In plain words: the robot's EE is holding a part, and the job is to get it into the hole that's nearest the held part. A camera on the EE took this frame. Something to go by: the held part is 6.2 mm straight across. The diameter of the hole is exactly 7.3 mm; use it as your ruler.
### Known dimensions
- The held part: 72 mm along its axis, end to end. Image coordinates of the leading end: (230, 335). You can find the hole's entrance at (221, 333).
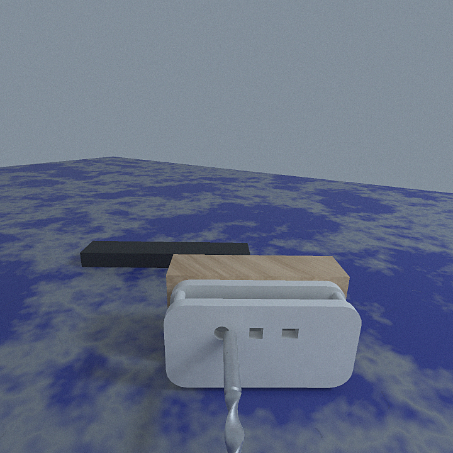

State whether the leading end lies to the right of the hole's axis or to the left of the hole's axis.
Right

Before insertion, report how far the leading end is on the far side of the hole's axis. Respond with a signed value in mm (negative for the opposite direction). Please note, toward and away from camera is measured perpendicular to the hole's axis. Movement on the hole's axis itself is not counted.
0

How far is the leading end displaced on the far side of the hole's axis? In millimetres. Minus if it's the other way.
0

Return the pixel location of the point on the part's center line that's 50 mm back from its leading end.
(235, 444)

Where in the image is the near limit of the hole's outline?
(221, 326)

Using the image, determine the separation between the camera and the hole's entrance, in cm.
14.9 cm

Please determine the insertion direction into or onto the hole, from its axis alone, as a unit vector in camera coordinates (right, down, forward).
[-0.02, -0.32, 0.95]

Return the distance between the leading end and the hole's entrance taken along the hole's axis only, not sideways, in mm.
1 mm

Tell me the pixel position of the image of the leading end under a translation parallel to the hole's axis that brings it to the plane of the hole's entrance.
(229, 333)
